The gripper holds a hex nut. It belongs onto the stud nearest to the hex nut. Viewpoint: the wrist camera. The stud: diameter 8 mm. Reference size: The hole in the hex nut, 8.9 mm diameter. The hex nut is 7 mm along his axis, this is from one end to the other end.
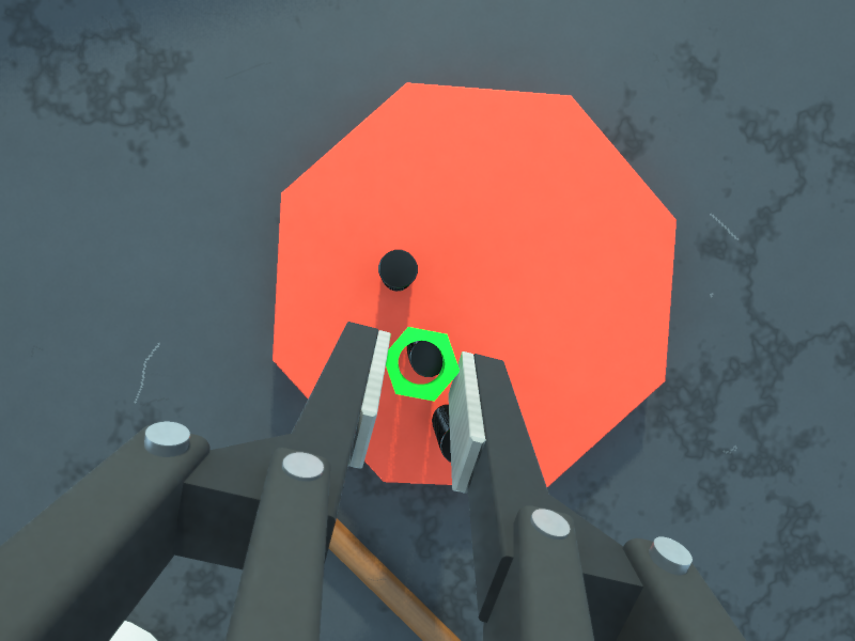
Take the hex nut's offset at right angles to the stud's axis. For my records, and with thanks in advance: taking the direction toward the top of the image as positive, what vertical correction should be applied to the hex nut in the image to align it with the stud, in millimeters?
+0.7 mm

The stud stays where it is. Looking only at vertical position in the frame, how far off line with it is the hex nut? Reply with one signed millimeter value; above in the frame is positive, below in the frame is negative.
-0.7 mm

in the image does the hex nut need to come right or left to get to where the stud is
right
